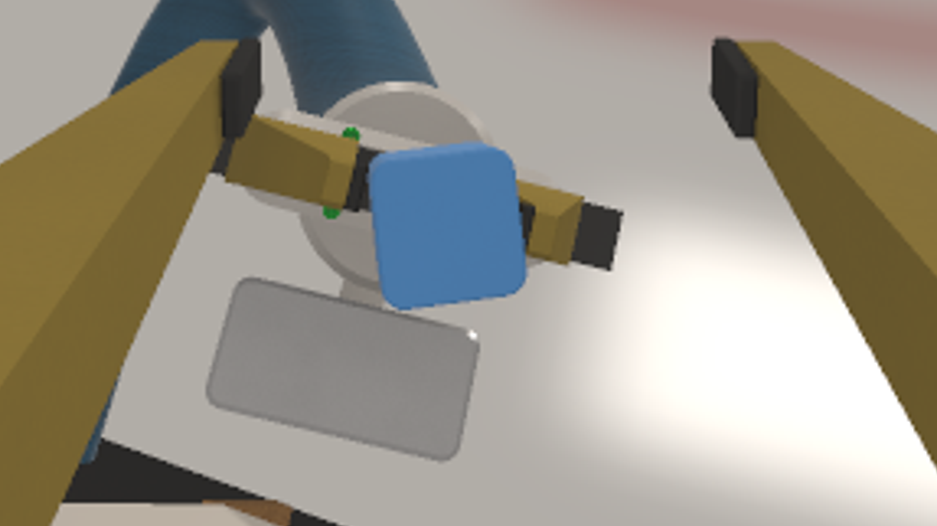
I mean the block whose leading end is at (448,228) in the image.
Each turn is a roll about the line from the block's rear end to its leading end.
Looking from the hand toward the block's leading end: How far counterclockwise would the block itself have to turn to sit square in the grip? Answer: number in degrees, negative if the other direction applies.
21
